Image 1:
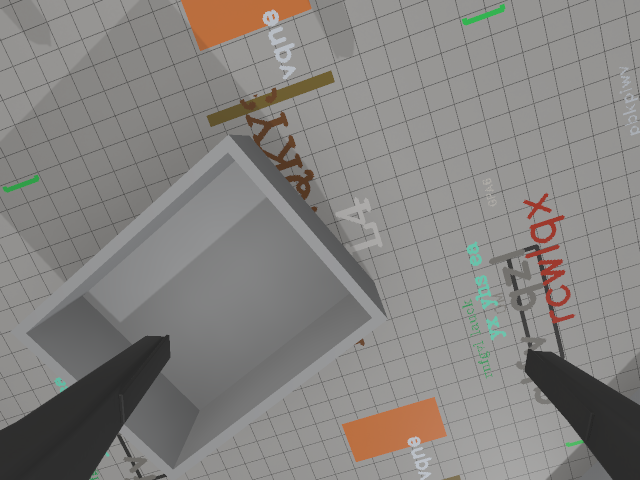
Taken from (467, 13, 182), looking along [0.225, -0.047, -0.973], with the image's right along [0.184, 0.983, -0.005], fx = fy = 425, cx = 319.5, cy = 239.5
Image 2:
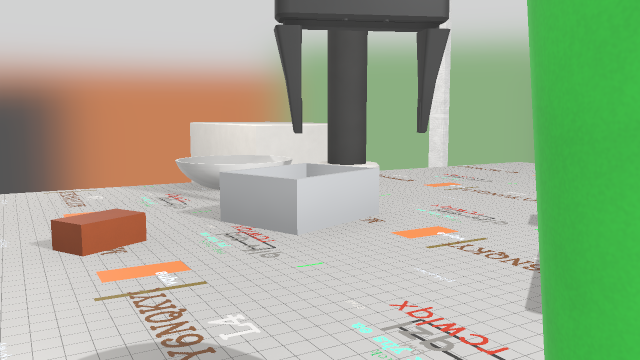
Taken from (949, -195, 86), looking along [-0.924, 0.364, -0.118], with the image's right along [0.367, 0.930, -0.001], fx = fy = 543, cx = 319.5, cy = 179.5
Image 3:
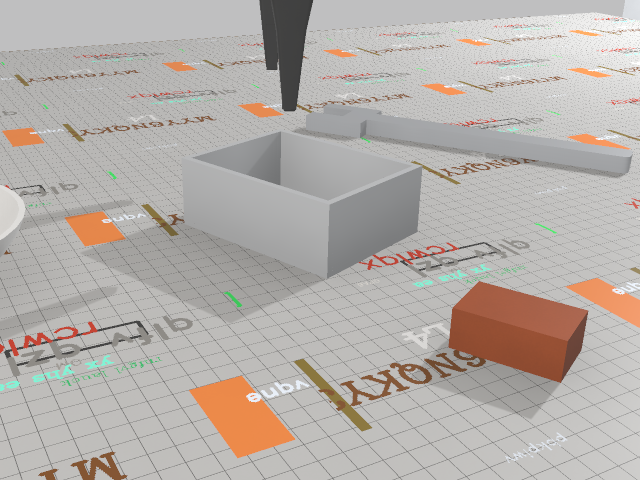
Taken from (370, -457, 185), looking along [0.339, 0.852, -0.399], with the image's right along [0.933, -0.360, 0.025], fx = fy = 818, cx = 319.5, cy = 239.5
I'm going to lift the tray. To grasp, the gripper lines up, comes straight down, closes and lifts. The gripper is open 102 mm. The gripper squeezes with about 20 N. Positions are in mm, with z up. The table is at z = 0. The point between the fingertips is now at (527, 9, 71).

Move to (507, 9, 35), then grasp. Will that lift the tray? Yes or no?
Yes
